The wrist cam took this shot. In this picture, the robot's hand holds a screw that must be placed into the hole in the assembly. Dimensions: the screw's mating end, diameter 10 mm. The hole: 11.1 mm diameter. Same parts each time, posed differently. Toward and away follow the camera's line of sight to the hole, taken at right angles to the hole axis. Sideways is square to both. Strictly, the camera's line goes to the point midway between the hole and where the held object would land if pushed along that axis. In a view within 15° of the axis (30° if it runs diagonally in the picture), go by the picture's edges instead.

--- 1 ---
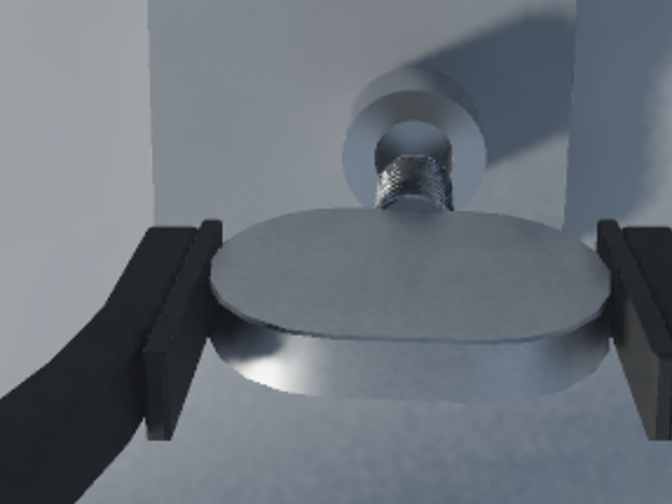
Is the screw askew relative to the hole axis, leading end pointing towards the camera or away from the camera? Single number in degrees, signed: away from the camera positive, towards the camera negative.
1
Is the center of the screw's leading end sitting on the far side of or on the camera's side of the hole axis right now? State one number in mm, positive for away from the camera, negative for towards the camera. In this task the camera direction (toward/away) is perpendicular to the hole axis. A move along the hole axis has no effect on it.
0.0
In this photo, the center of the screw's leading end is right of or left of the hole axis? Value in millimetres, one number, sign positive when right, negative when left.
0.1
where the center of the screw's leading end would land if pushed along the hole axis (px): (414, 158)
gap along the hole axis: 10.3 mm

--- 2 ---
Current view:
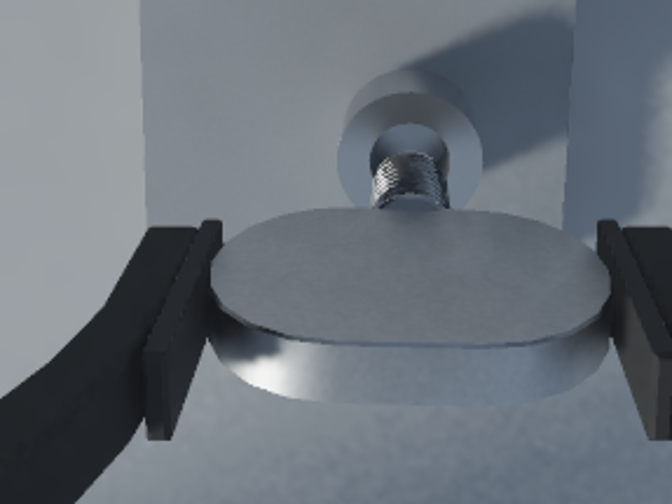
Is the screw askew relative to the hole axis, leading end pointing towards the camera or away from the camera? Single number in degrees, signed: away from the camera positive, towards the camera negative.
0
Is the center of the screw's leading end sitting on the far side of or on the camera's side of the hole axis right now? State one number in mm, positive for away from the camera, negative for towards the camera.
0.0
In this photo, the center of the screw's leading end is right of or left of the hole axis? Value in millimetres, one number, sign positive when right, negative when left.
0.0
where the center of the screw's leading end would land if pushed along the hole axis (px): (409, 161)
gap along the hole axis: 8.1 mm

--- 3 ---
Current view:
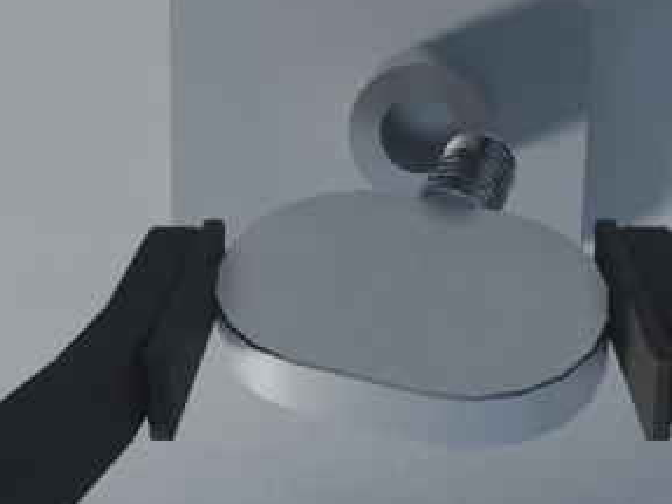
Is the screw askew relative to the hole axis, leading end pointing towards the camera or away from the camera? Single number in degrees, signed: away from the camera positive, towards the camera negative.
-16
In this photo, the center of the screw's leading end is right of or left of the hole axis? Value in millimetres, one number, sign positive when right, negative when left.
8.7
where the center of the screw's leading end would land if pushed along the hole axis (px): (483, 141)
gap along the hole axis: 9.2 mm

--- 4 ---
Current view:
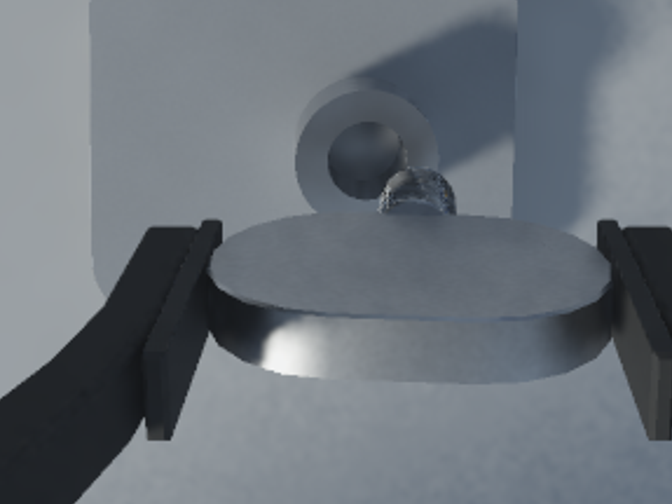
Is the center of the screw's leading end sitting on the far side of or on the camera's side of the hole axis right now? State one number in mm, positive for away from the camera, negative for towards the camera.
4.6
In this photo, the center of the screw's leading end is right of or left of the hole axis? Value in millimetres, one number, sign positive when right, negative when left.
4.3
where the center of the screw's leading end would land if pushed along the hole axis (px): (407, 179)
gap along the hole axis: 10.8 mm
